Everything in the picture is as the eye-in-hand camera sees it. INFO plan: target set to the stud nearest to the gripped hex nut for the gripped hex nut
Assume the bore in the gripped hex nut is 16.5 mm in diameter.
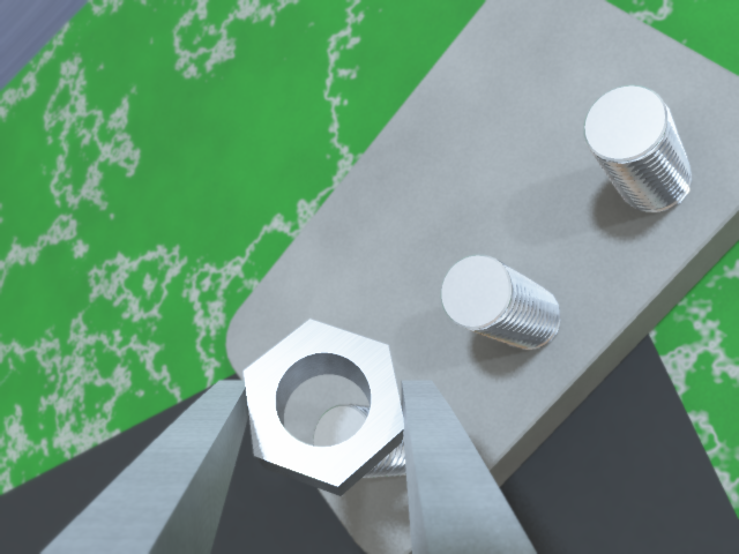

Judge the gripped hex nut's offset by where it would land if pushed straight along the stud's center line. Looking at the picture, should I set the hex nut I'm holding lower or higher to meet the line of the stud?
lower

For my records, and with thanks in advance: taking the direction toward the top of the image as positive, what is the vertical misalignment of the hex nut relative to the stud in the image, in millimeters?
+4.5 mm

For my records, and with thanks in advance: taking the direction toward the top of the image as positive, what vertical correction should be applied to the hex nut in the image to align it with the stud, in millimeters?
-4.5 mm

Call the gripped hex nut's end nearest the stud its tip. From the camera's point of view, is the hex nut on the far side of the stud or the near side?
The near side

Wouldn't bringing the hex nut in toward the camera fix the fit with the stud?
No

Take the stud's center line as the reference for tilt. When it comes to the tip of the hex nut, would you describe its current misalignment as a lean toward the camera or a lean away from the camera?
Away

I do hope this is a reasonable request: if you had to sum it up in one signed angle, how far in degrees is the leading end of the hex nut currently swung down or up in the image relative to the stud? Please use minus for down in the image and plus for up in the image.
-12°
